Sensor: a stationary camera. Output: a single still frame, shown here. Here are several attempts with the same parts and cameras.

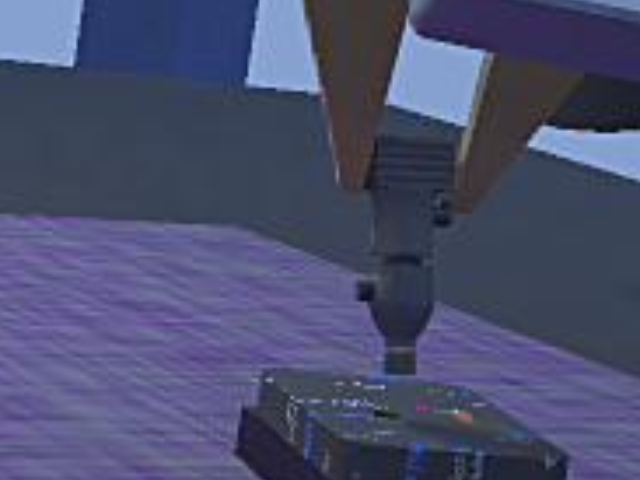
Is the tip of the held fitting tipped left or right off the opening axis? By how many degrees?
8 degrees right
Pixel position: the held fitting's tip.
(399, 374)
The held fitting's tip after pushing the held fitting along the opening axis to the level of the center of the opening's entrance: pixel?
(392, 418)

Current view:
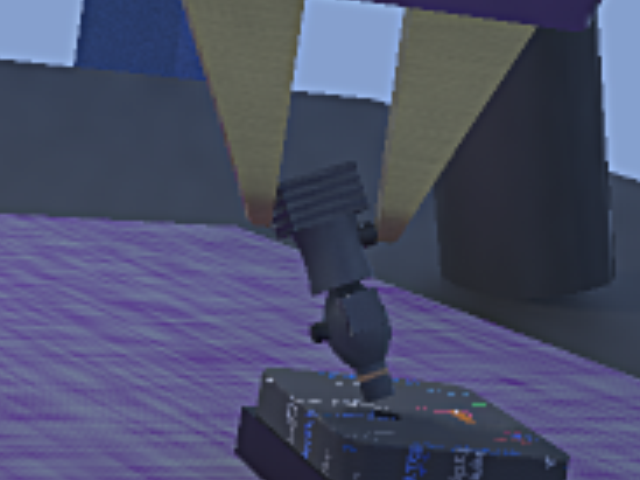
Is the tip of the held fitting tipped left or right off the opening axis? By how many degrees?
28 degrees right
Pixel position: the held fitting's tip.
(381, 398)
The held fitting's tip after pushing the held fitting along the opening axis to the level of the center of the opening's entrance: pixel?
(378, 413)

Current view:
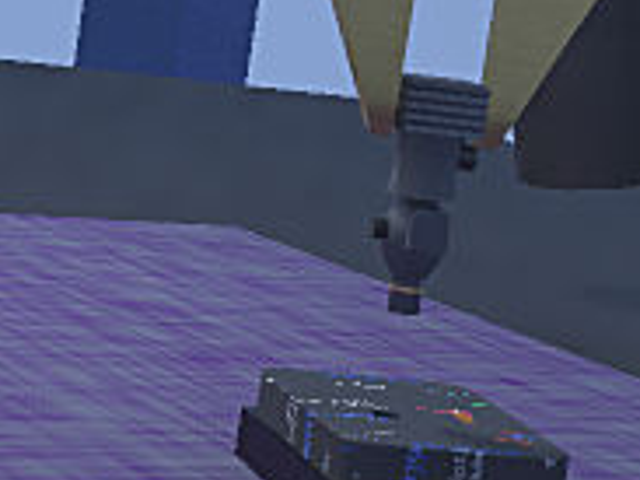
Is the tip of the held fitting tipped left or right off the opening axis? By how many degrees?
0 degrees
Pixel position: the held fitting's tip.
(402, 311)
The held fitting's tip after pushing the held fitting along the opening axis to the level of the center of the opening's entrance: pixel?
(385, 414)

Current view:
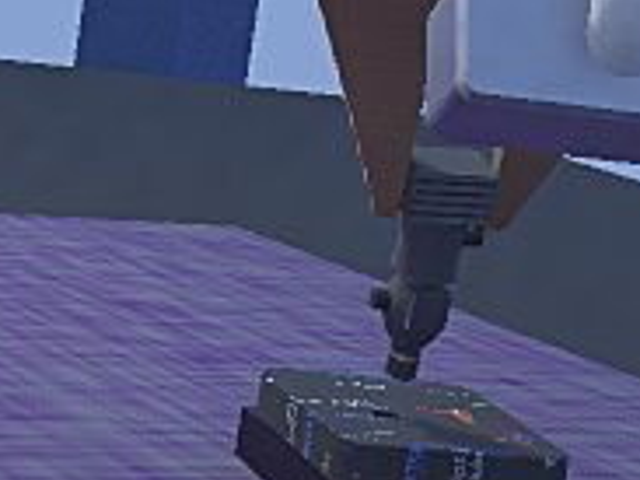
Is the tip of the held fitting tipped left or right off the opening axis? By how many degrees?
3 degrees left
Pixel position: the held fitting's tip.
(400, 373)
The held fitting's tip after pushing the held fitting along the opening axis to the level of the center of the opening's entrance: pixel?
(393, 415)

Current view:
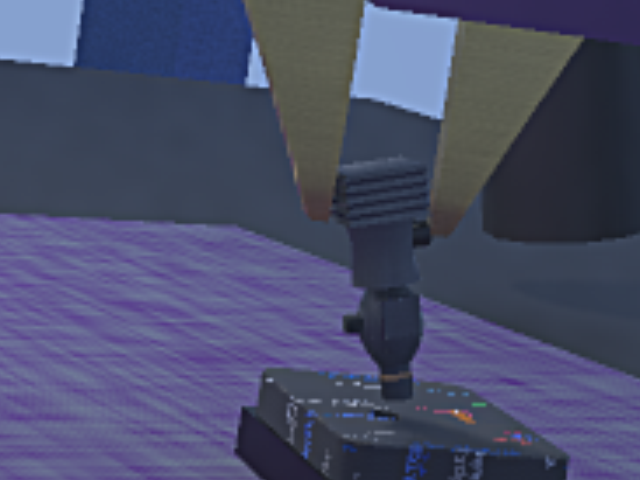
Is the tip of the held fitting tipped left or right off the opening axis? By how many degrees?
15 degrees right
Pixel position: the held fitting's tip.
(397, 397)
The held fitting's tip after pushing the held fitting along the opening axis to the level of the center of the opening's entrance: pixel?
(394, 417)

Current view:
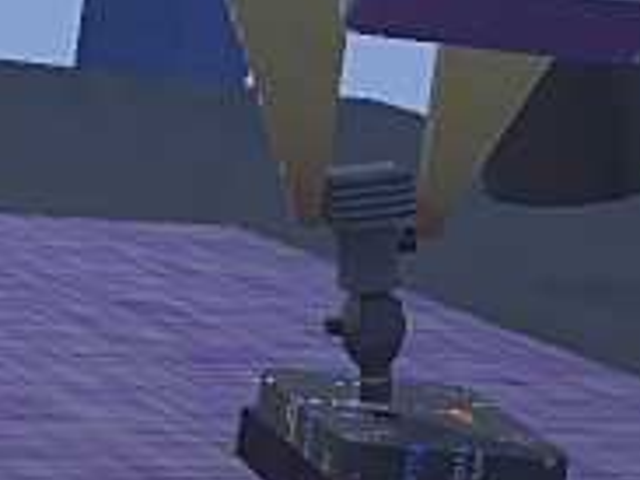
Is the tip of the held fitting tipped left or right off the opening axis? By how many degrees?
12 degrees right
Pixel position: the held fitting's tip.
(376, 400)
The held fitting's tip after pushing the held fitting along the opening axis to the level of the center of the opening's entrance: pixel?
(374, 411)

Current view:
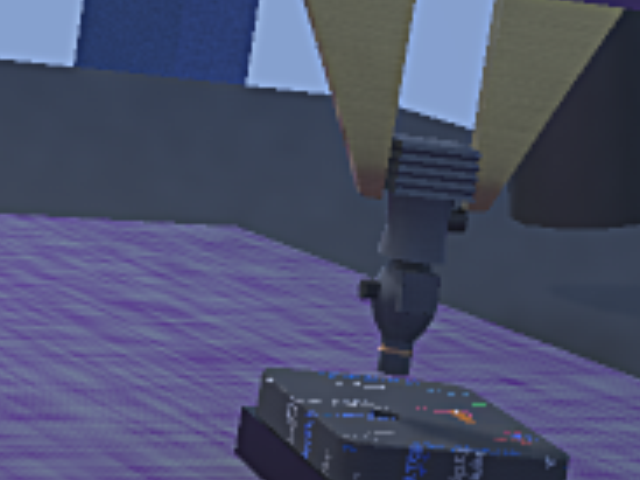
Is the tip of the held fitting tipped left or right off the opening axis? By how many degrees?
0 degrees
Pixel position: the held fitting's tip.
(392, 372)
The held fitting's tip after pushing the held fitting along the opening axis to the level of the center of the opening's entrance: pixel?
(385, 415)

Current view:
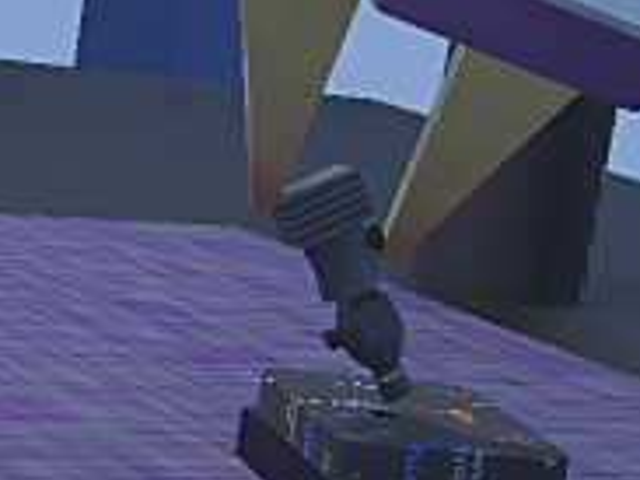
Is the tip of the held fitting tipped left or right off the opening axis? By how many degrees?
31 degrees right
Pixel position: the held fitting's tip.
(398, 395)
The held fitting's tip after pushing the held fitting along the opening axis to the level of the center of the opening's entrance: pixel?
(395, 414)
